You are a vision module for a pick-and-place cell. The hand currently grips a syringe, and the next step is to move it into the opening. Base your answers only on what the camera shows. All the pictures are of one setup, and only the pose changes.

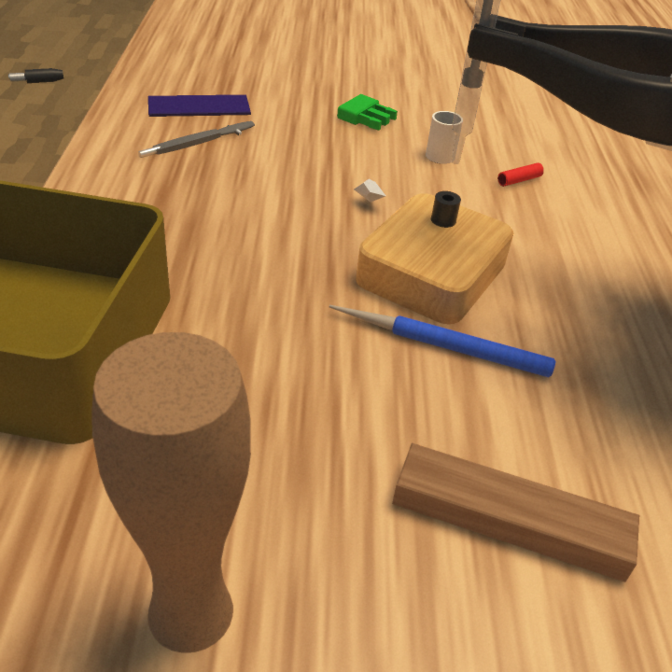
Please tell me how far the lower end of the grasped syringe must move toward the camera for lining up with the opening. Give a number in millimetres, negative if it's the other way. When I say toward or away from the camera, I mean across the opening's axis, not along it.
0.0
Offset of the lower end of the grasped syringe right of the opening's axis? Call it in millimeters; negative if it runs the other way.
0.0
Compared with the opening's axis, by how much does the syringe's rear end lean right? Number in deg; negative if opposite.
0
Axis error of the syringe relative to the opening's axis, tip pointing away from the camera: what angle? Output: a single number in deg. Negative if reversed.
0
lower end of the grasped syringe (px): [455, 162]
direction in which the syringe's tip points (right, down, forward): [-0.08, 0.74, 0.67]

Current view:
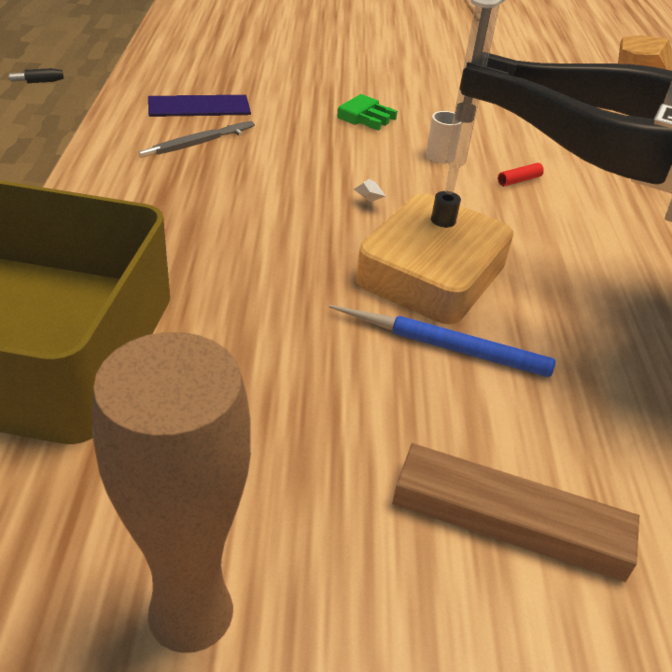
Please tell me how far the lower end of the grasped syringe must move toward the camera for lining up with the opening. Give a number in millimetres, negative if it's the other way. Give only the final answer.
-0.1
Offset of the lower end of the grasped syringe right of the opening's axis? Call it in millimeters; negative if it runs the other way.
0.0
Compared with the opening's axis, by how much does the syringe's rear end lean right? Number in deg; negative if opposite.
0
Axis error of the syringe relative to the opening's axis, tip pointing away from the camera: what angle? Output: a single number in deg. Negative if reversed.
0
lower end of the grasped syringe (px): [449, 192]
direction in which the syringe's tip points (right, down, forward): [-0.08, 0.74, 0.67]

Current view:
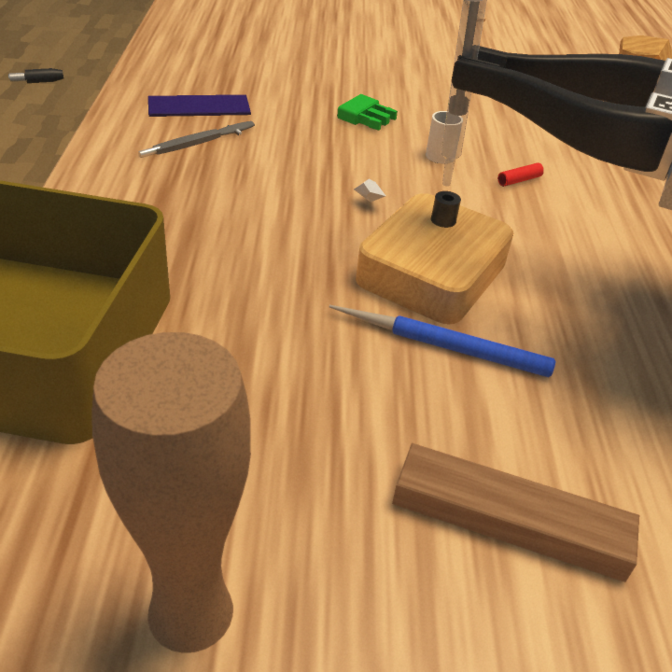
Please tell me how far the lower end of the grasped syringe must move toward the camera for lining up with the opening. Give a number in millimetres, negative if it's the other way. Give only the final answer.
4.7
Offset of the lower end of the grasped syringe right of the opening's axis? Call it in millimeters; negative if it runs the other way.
-2.2
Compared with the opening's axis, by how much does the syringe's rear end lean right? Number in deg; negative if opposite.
-2
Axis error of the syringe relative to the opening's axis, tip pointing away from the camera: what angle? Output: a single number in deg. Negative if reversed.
2
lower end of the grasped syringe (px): [446, 184]
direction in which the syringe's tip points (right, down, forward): [-0.04, 0.73, 0.68]

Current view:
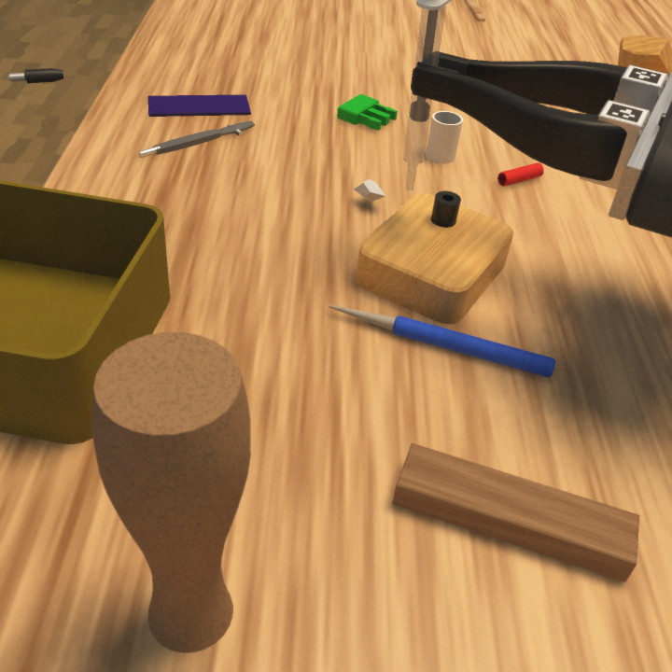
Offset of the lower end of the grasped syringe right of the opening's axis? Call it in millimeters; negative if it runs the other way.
-20.2
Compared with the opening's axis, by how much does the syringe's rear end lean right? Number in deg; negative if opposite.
-1
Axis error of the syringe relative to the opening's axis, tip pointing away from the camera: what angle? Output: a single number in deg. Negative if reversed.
3
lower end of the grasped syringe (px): [409, 188]
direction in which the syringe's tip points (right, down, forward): [-0.05, 0.71, 0.71]
